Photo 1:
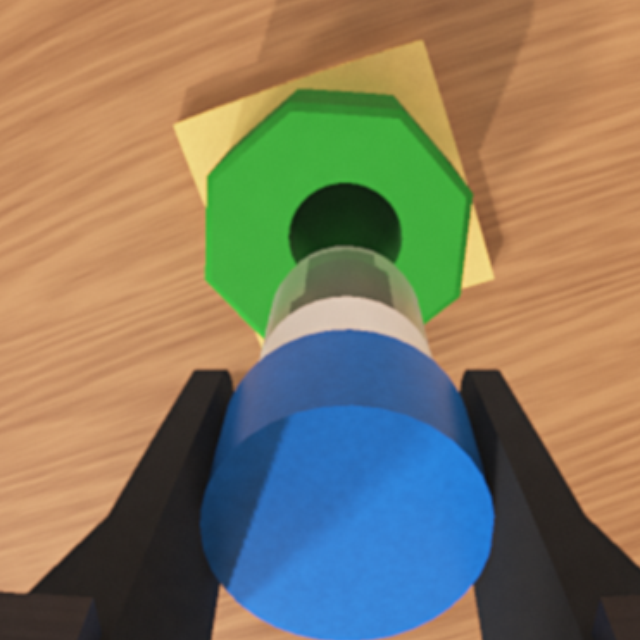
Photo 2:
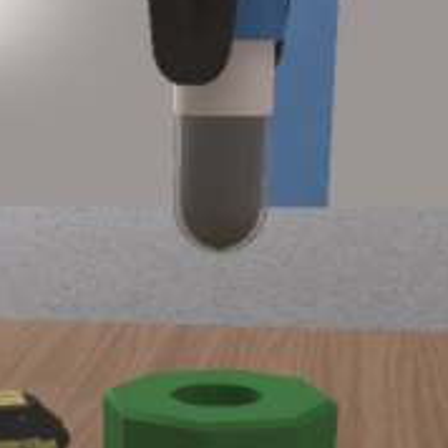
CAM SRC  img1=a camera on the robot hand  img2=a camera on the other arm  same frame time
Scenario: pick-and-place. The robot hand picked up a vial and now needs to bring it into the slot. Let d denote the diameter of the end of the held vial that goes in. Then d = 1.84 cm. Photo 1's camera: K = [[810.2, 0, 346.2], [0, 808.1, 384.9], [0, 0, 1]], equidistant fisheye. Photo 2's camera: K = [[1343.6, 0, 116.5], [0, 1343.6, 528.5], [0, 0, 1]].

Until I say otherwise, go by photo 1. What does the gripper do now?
It's lined up and straight, so guide it straight in.
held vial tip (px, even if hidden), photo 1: (345,296)
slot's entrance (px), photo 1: (345,237)
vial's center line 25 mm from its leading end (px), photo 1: (345,377)
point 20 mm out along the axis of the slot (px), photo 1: (345,275)
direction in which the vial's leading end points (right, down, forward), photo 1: [0.00, -0.44, 0.90]
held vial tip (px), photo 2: (219,252)
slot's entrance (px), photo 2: (216,394)
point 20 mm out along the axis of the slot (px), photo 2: (219,295)
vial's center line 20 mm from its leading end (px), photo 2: (222,145)
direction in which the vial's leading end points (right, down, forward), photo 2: [0.00, 0.94, 0.35]
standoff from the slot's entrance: 28 mm
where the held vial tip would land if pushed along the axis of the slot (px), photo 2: (215,394)
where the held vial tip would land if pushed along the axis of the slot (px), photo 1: (345,239)
